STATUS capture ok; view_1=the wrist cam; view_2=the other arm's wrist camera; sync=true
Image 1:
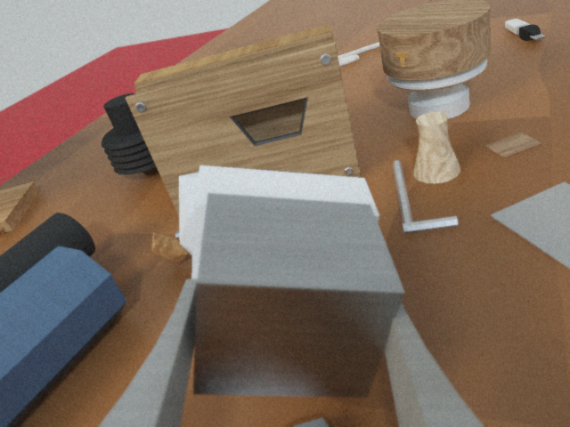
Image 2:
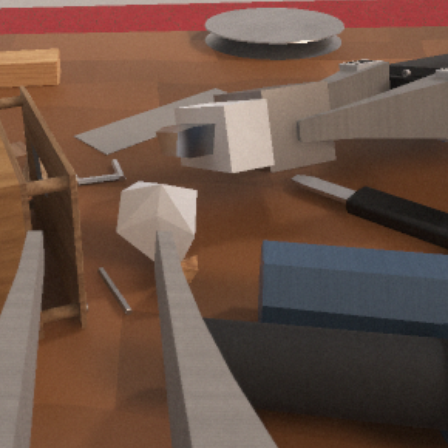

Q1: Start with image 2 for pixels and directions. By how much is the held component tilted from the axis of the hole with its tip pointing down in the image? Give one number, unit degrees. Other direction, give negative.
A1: -0.3
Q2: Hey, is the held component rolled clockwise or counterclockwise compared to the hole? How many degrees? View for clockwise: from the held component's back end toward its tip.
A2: Clockwise, 21.4 deg
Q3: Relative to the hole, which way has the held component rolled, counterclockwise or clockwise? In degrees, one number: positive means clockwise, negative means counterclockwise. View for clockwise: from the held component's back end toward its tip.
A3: 21.4
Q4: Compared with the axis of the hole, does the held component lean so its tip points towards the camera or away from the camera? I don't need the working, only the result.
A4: Towards
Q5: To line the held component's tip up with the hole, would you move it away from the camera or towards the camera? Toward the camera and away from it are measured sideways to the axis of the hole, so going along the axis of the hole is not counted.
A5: Towards
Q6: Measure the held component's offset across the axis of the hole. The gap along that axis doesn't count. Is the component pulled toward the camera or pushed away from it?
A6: pushed
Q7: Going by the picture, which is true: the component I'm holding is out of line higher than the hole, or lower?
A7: higher
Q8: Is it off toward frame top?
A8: Yes
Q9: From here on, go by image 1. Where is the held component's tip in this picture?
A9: [275, 184]
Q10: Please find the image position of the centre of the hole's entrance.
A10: [273, 124]
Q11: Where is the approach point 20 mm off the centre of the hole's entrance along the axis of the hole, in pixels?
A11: [272, 142]
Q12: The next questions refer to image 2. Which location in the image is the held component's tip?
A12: [167, 144]
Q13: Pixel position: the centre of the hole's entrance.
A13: [45, 170]
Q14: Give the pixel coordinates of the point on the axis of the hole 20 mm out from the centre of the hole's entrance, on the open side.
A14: [88, 163]
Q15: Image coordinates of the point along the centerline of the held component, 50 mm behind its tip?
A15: [258, 128]
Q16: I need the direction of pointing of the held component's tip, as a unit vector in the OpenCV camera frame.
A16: [-0.95, 0.16, -0.28]
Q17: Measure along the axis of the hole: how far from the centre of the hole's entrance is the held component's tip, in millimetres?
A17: 60.1 mm
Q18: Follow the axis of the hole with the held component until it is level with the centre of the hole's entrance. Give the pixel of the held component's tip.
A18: [44, 166]
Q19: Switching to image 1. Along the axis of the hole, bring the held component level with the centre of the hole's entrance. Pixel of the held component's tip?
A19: [275, 120]
